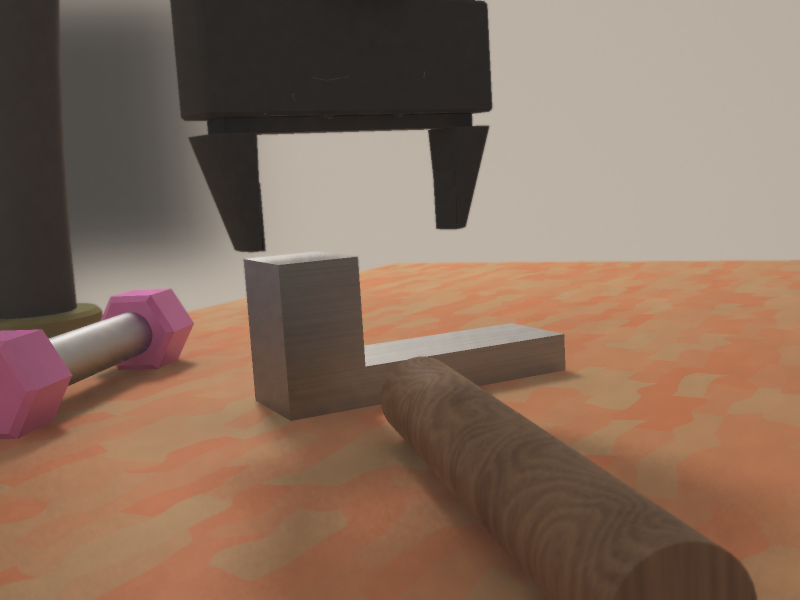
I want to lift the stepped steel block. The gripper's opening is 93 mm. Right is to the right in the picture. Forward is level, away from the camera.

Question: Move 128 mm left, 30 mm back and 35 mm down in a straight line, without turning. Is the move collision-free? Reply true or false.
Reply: false
